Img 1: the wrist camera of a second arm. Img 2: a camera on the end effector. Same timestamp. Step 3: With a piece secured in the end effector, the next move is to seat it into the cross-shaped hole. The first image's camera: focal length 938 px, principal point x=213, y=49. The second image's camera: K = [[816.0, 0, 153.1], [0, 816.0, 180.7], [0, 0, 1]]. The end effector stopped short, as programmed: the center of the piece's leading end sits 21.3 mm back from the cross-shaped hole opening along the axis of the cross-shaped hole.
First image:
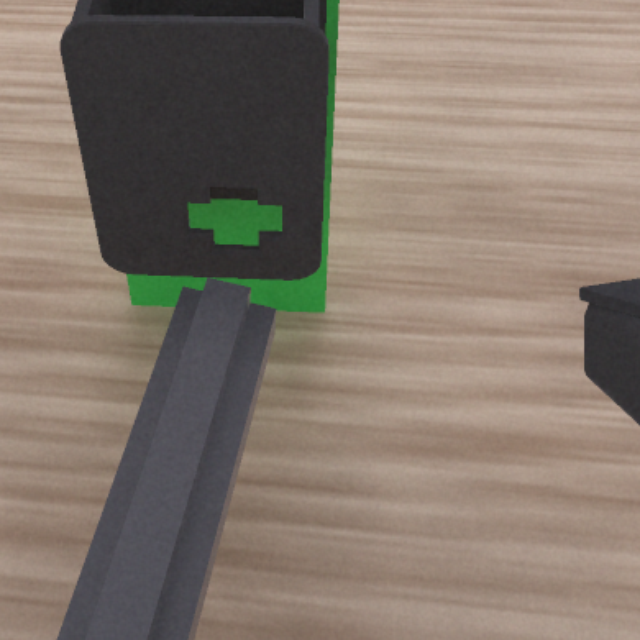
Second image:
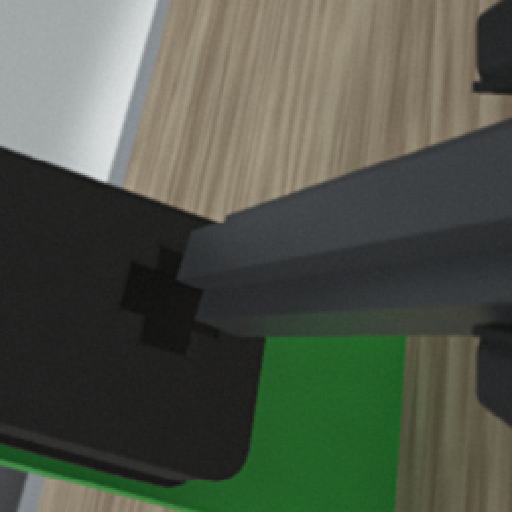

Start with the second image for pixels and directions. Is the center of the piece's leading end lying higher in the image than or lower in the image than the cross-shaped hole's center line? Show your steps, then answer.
Tip at x=233, y=274, cross-shaped hole at x=176, y=298
Gap along the axis ≈ 21.3 mm
Pushed straight in, it lands at x=190, y=302
Its miss has a component of 3.1 px down in the image
Scale that way ≈ 4.7 px/mm
Offset = 3.1 / 4.7 = 0.7 mm
=> Lower
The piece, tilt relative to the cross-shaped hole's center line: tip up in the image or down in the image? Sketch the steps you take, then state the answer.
Tip at x=233, y=274
50 mm back along its center line: x=395, y=247
If it were straight, that would be at x=391, y=172
The difference has a component of 73.0 px down in the image
At about 7.19 px/mm, that's 73.0 / 7.19 = 10.2 mm
Its rear end leans asin(10.2 / 50) = 12° that way, so its tip points up in the image
=> Up
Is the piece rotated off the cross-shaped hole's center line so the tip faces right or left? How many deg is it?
0°
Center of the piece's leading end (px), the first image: x=229, y=309
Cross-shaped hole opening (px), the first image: x=234, y=222
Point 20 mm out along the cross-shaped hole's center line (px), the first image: x=228, y=295
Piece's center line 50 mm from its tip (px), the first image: x=155, y=548
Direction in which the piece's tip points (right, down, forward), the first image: [0.27, -0.66, 0.70]
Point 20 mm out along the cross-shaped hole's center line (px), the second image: x=214, y=271
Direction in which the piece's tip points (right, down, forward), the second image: [-0.33, 0.18, 0.93]
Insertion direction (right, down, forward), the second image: [-0.34, 0.37, 0.87]
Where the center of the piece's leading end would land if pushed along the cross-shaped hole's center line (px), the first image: x=235, y=231
